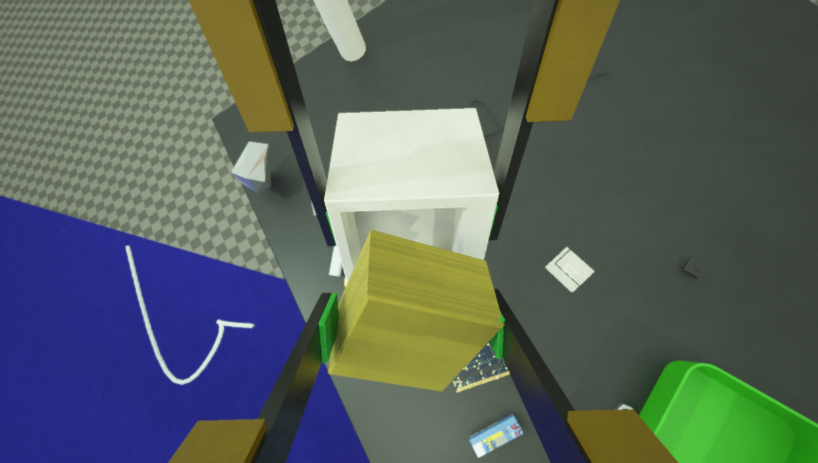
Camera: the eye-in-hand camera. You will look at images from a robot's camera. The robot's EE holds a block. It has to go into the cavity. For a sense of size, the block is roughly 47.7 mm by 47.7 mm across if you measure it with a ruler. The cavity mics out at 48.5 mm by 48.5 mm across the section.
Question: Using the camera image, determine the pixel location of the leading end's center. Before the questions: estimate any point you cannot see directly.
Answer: (407, 283)

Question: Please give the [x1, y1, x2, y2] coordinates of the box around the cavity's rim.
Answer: [345, 210, 463, 279]

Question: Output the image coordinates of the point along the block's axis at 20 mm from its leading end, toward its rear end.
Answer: (409, 323)

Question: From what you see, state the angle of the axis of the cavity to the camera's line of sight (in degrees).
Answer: 53

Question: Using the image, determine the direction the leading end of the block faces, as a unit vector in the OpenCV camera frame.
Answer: [-0.04, -0.65, 0.76]

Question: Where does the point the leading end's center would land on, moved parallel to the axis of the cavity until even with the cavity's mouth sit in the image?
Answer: (406, 245)

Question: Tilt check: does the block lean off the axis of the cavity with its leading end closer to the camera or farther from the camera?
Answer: farther

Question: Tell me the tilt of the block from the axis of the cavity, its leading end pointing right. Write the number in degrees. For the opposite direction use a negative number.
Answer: -1

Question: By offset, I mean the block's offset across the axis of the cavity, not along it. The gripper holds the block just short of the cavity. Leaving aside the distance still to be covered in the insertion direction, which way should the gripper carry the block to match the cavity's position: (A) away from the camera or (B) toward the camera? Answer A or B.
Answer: A

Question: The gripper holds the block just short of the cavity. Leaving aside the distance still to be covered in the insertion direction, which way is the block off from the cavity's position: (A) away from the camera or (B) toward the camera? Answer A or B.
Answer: B

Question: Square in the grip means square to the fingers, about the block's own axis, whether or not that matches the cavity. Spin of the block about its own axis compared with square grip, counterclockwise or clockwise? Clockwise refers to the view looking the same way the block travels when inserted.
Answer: clockwise

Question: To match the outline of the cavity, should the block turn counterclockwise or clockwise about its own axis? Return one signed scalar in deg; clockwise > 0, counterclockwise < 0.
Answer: -24

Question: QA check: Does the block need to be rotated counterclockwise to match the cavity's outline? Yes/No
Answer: Yes
